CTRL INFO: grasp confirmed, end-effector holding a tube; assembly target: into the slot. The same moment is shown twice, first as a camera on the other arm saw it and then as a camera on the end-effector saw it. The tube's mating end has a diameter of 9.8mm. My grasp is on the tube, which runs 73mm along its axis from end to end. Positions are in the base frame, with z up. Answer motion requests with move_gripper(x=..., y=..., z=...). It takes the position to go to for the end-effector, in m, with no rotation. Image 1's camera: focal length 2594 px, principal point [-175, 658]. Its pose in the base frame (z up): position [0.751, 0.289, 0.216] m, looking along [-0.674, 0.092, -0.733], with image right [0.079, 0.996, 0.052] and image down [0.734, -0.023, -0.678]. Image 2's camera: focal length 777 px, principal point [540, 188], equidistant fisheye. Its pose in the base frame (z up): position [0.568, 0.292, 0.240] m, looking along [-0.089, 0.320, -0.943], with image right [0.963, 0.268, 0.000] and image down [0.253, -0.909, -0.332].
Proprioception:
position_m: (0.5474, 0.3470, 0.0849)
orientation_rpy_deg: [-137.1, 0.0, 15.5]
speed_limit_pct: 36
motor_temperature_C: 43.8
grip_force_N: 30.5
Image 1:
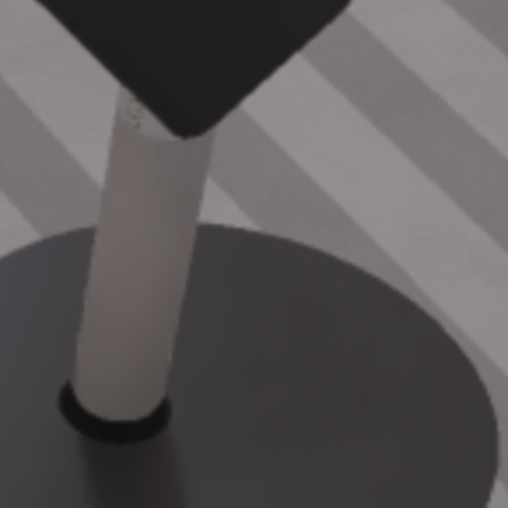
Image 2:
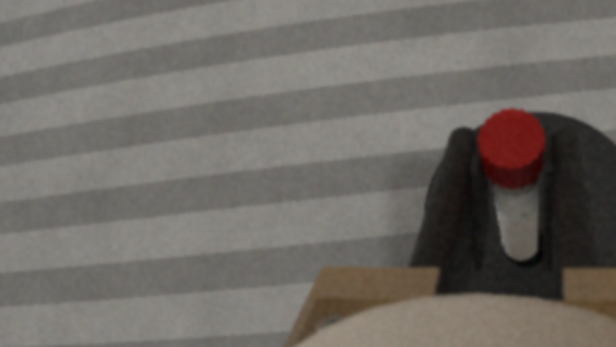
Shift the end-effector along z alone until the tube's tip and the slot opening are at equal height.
move_gripper(x=0.5474, y=0.3470, z=0.0847)
